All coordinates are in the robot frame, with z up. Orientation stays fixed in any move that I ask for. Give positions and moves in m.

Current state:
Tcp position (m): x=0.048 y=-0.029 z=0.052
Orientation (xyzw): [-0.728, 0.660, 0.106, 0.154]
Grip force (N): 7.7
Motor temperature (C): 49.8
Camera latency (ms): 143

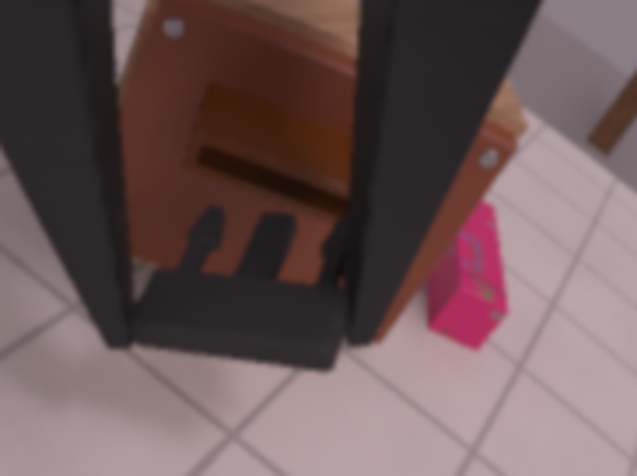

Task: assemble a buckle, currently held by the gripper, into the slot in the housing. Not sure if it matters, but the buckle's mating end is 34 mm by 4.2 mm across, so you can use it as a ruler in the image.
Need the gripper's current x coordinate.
0.048

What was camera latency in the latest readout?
143 ms
